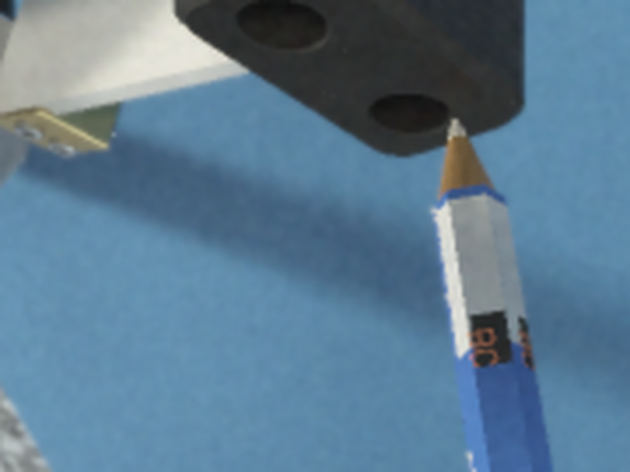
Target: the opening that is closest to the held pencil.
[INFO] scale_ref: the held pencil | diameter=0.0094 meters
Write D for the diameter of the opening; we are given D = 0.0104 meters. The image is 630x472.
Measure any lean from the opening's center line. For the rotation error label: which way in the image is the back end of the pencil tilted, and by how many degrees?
Right, 9°

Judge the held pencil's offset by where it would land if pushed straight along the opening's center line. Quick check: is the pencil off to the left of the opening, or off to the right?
It's off to the right.

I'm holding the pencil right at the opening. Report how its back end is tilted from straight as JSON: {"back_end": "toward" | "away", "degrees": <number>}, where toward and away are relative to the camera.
{"back_end": "toward", "degrees": 4}

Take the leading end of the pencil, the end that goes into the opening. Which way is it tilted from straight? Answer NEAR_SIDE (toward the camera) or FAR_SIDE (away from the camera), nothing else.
FAR_SIDE

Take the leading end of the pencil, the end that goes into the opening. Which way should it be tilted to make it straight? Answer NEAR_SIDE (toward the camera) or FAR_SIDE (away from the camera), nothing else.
NEAR_SIDE
